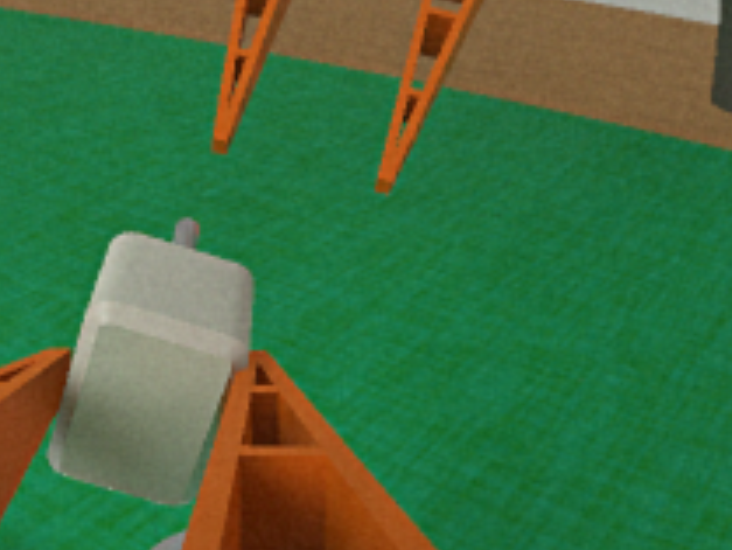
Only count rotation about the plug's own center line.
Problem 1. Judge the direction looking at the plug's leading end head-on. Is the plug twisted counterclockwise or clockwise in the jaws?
Counterclockwise
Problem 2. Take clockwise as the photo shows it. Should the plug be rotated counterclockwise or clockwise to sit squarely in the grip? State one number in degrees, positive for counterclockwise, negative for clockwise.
19
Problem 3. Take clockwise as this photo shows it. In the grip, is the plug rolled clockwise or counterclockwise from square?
Clockwise
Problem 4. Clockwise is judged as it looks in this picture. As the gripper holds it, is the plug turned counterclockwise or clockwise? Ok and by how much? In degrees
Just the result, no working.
Clockwise, 19°
